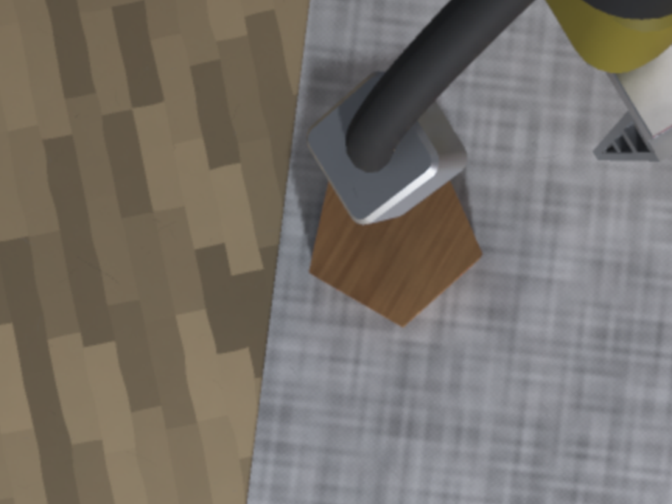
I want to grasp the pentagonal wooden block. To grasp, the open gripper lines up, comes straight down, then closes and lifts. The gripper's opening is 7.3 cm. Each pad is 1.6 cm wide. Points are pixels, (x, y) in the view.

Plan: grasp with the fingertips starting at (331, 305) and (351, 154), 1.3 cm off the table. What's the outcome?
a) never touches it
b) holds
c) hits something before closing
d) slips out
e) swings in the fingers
b
